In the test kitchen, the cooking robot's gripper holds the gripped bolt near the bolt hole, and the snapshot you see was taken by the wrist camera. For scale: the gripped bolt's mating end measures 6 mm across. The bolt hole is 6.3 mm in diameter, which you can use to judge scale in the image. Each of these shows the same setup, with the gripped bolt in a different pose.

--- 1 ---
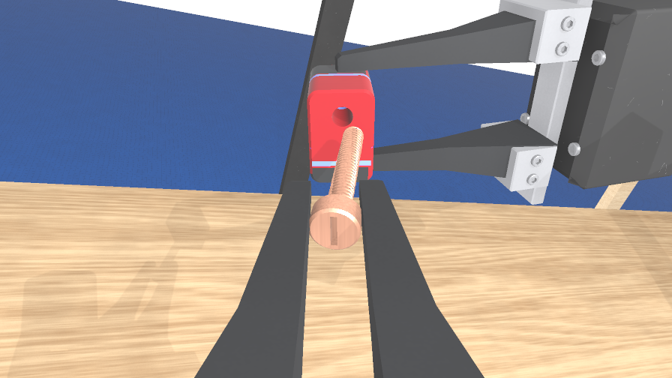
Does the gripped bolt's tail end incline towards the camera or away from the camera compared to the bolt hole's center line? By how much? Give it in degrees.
away, 4°

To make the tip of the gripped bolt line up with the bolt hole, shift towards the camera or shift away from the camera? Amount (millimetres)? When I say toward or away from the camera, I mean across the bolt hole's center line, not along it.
towards, 2 mm

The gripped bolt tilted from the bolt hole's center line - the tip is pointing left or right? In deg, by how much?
right, 8°
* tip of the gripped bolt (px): [353, 135]

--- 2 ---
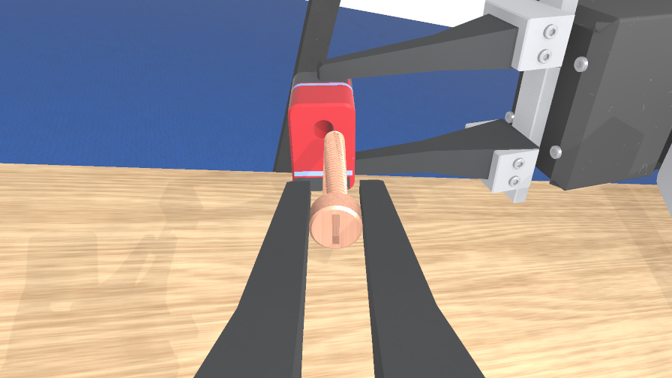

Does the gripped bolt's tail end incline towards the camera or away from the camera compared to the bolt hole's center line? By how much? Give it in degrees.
towards, 2°

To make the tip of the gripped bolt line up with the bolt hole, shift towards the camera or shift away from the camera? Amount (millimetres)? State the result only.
away, 1 mm

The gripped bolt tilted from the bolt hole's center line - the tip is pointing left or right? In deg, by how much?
0°
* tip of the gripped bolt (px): [334, 139]

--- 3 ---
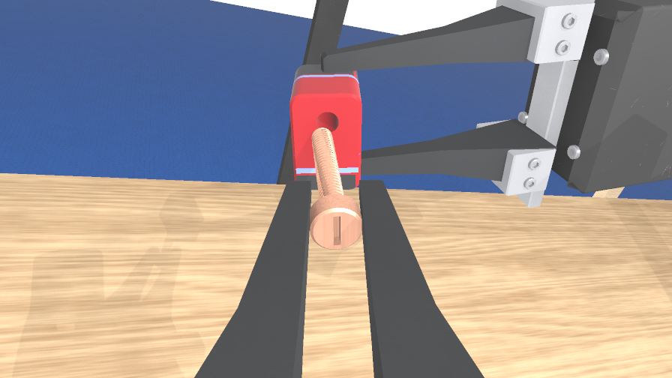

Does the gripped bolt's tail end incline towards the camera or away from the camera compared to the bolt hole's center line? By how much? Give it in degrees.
away, 2°

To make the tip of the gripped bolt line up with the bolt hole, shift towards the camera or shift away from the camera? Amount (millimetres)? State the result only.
towards, 4 mm

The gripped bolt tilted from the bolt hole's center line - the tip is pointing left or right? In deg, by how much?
left, 5°
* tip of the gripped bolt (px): [321, 136]

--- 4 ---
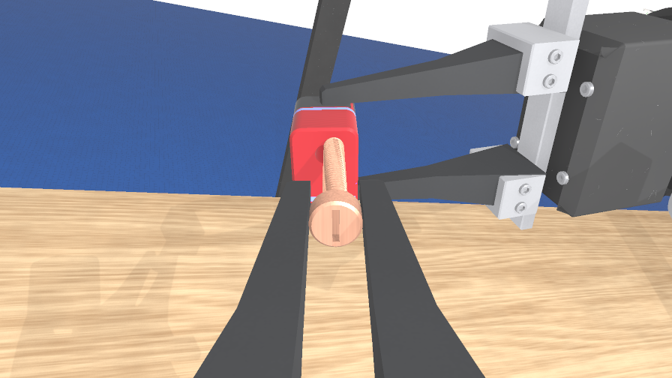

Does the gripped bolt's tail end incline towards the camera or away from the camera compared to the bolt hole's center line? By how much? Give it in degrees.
towards, 3°

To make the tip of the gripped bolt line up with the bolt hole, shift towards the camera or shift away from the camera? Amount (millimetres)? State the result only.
away, 4 mm

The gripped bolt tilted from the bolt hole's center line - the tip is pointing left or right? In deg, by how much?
0°
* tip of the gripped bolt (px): [333, 146]

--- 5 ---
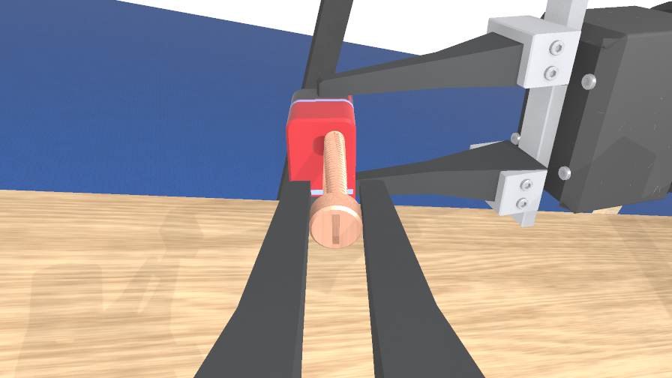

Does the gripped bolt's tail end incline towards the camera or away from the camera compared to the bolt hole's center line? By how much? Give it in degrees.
away, 2°

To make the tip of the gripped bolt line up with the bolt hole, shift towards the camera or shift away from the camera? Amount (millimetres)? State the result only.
away, 2 mm

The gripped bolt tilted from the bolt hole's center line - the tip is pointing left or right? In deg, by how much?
0°
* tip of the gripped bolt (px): [334, 139]

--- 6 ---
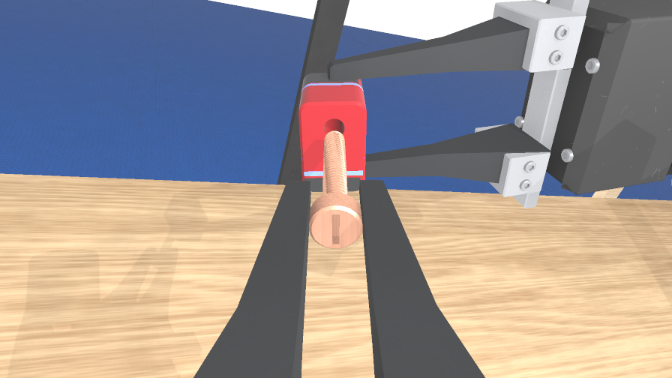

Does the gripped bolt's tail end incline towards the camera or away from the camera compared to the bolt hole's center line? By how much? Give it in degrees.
0°

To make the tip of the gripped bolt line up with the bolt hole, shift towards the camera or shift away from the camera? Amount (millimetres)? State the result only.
0 mm

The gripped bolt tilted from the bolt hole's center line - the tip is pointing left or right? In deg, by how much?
0°
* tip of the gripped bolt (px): [334, 139]

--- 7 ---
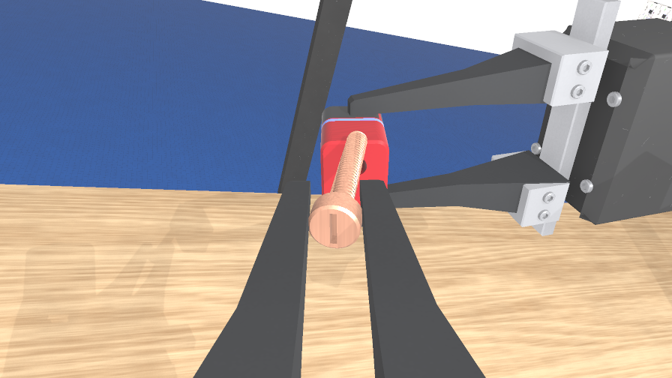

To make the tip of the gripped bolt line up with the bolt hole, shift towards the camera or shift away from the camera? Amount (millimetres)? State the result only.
away, 9 mm

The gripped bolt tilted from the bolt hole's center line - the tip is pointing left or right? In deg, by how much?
right, 9°
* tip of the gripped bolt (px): [357, 139]

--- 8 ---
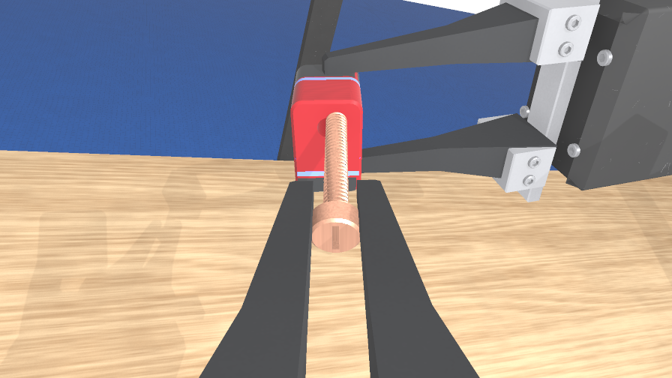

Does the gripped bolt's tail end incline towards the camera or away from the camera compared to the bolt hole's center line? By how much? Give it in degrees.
away, 8°

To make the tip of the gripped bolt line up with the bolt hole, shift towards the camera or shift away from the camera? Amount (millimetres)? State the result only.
away, 3 mm

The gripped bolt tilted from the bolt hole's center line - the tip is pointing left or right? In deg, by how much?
right, 1°
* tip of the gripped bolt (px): [336, 120]
